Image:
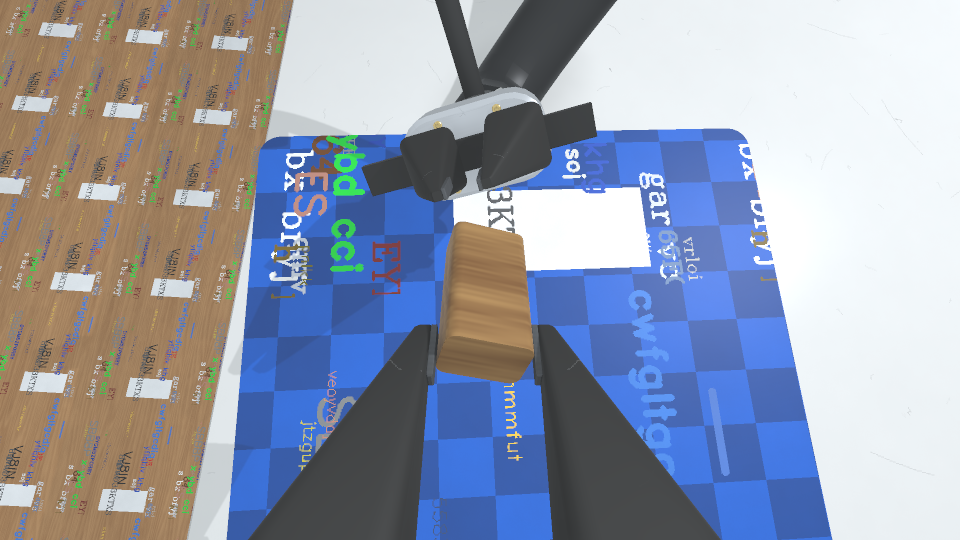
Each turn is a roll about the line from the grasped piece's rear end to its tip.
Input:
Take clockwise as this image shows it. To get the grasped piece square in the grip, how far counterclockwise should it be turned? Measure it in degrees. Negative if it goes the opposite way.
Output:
17
